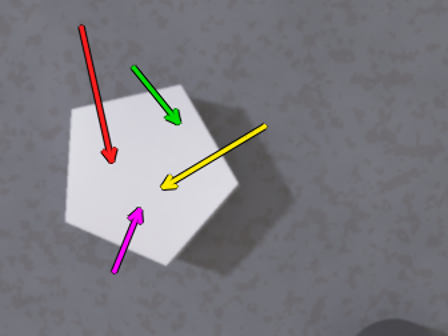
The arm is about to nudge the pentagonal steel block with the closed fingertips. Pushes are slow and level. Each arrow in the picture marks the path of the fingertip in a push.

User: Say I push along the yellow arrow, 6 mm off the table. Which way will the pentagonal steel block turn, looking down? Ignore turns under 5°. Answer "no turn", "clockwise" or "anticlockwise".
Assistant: clockwise
